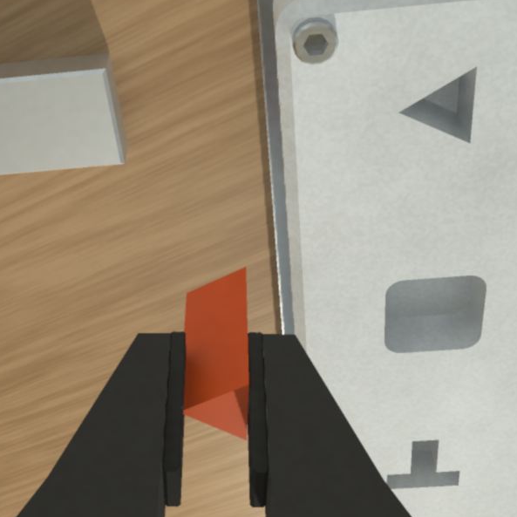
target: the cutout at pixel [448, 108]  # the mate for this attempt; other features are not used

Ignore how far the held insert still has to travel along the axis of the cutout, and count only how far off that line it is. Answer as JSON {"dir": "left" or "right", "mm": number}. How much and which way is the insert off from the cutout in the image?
{"dir": "left", "mm": 38.1}
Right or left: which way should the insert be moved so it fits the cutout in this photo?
right
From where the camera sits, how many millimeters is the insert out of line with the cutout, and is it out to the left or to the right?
38.1 mm, to the left
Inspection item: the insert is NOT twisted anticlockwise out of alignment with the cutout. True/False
True
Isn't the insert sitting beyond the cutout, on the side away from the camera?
Yes
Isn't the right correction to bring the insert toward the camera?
Yes
